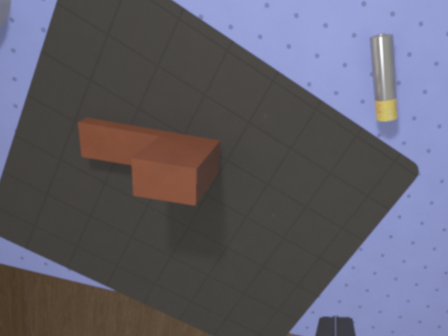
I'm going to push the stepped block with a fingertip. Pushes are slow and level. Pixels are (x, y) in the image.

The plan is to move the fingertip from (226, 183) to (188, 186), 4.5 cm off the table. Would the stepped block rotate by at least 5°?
Yes
